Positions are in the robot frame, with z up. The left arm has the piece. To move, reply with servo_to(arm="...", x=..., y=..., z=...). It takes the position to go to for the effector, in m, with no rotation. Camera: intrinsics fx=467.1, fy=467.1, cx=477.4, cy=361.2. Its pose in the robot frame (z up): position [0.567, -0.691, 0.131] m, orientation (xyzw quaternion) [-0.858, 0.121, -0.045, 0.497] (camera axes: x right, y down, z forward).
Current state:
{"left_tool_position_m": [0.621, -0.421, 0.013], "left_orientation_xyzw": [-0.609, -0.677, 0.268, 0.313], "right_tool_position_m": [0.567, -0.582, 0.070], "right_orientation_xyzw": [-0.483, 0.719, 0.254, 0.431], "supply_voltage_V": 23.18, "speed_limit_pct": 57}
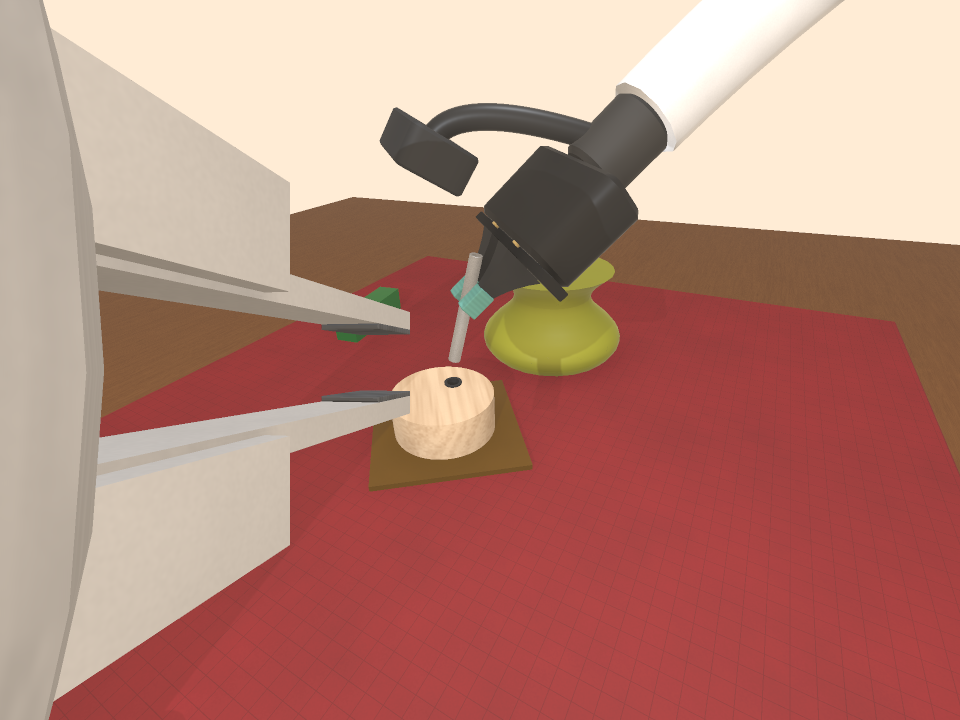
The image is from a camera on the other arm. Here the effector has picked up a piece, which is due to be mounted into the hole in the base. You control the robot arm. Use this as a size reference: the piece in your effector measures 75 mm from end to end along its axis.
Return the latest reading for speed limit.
57%

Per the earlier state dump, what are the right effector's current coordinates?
[0.567, -0.582, 0.070]

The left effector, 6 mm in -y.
servo_to(arm="left", x=0.621, y=-0.427, z=0.013)
